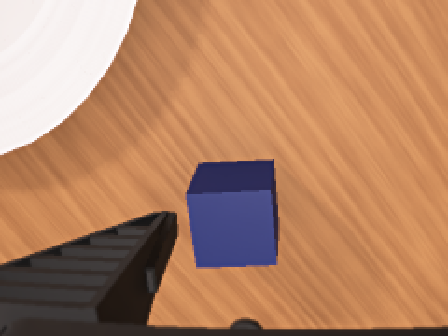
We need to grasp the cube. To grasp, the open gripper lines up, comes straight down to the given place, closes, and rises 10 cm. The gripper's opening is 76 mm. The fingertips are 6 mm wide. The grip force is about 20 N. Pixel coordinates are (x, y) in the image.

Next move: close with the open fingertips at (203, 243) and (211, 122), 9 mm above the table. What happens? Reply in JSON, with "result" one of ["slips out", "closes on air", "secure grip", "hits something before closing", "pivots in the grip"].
{"result": "secure grip"}
